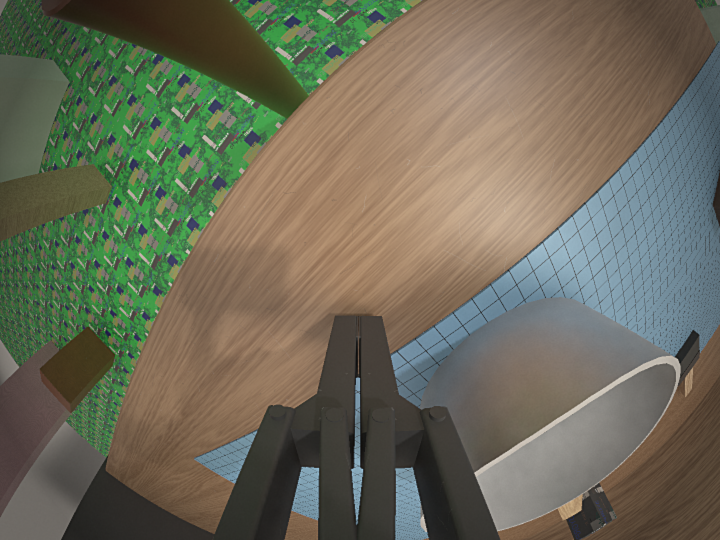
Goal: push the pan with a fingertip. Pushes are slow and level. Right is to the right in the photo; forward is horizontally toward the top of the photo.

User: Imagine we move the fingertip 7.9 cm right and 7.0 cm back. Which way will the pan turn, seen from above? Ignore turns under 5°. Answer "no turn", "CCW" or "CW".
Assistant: CCW

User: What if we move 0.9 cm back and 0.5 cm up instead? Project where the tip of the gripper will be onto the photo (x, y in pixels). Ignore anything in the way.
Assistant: (358, 359)

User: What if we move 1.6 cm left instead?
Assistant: (323, 336)
